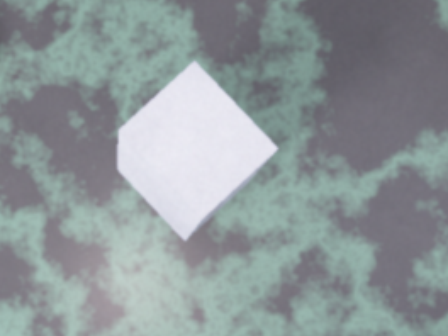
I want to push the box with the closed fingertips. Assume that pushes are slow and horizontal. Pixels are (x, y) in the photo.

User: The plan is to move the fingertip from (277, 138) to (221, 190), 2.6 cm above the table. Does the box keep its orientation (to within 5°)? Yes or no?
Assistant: No
